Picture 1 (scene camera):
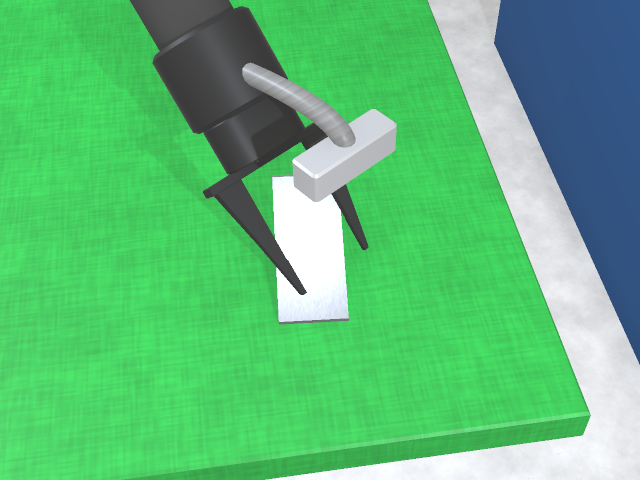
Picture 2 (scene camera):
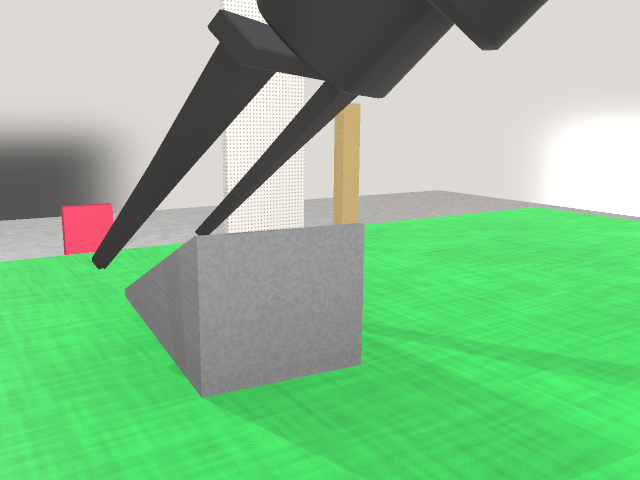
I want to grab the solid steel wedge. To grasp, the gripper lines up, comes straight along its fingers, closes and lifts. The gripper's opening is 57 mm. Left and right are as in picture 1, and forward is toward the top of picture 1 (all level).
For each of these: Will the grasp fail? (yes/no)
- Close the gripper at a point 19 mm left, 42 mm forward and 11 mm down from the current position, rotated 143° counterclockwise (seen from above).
no
